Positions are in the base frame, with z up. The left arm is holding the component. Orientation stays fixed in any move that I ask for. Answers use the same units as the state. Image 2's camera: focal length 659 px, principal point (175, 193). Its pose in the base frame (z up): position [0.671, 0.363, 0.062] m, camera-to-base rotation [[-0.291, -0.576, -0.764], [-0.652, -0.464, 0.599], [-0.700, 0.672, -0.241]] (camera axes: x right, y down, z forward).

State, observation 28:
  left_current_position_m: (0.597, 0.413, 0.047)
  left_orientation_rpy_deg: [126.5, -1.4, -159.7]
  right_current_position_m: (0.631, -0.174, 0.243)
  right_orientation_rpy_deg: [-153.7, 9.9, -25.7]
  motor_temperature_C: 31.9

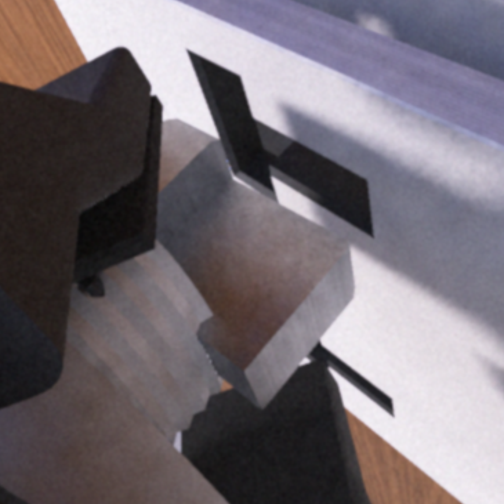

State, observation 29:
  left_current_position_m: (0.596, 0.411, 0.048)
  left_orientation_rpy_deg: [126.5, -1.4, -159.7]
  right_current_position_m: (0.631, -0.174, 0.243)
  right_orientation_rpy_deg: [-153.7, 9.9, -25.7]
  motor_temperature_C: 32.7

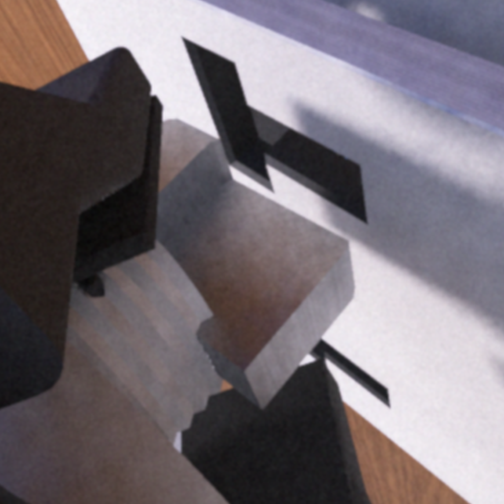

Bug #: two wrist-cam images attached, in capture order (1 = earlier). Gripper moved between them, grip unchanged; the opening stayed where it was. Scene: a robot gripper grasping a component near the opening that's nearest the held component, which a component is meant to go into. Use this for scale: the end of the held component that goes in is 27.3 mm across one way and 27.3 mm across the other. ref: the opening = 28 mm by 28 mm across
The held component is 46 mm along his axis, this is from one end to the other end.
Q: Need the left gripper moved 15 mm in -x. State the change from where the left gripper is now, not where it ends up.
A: (-0.015, 0.000, 0.000)

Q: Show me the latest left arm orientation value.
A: [126.5, -1.4, -159.7]

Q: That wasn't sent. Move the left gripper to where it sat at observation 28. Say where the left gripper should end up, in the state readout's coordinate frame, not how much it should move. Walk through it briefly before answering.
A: Now at (0.596, 0.411, 0.048)
Move by (0.001, 0.002, -0.001)
x: 0.596 + 0.001 = 0.597
y: 0.411 + 0.002 = 0.413
z: 0.048 - 0.001 = 0.047
Answer: (0.597, 0.413, 0.047)
